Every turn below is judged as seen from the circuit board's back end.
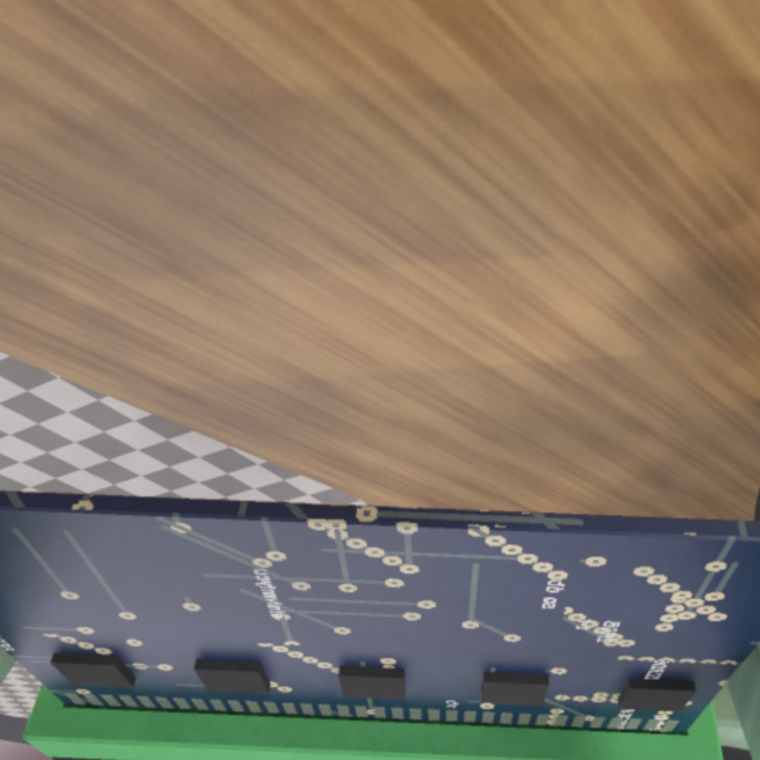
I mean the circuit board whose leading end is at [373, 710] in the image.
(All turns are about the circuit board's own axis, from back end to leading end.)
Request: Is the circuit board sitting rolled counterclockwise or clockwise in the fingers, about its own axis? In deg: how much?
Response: 0°
